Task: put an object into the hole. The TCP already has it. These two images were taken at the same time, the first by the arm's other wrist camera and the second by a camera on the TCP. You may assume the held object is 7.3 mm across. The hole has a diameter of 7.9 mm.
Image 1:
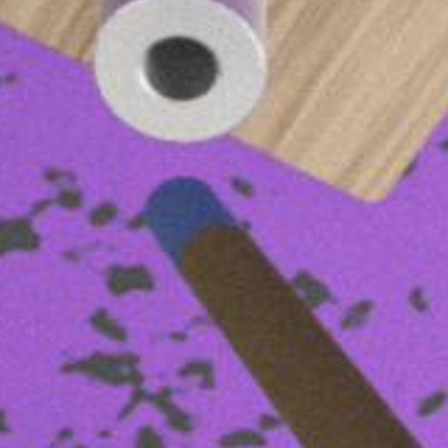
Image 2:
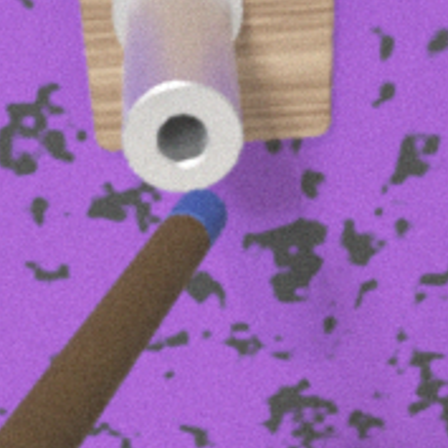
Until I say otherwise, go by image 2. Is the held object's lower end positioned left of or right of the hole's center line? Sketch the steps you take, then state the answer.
Leading end at x=203, y=212, hole at x=182, y=140
Gap along the axis ≈ 23.2 mm
Pushed straight in, it lands at x=198, y=127
Its miss has a component of 16.0 px right
Scale that way ≈ 6.71 px/mm
Offset = 16.0 / 6.71 = 2.4 mm
Final answer: right
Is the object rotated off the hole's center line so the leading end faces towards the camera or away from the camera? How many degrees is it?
away, 15°
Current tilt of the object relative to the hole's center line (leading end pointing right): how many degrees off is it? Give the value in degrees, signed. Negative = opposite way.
14
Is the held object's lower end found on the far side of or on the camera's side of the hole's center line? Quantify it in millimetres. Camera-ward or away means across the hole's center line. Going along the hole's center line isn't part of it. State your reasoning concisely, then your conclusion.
Image 2: leading end at x=203, y=212, hole at x=182, y=140
Image 1: leading end at x=177, y=205, hole at x=180, y=71
Let g be the gap along the axis, d the offset away from image 2's camera, and s the offset to the right in image 2
s ≈ 2.4 mm
In image 2 it looks 9.6 mm out along the axis: 0.49 g + 0.87 d - 0.01 s = 9.6
In image 1 it looks 13.1 mm out along the axis: 0.45 g - 0.37 d + 0.81 s = 13.1
Solving: g = 23.2 mm, d = -2.0 mm
Final answer: camera's side, 2.0 mm
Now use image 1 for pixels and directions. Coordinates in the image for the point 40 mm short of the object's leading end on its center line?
x=336, y=414
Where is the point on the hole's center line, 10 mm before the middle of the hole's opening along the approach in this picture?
x=176, y=114
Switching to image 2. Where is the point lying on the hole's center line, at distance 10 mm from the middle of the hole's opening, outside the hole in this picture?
x=184, y=175
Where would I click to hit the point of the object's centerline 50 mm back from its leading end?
x=97, y=359
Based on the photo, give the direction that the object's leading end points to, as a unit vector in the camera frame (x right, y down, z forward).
[0.26, -0.51, 0.82]
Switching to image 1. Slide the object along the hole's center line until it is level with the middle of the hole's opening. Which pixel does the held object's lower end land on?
x=186, y=96
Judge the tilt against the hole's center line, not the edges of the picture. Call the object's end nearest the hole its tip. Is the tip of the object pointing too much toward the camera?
No
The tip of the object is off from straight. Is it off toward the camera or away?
away
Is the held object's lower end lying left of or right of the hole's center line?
right
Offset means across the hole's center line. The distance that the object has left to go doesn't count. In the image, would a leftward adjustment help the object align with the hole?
Yes
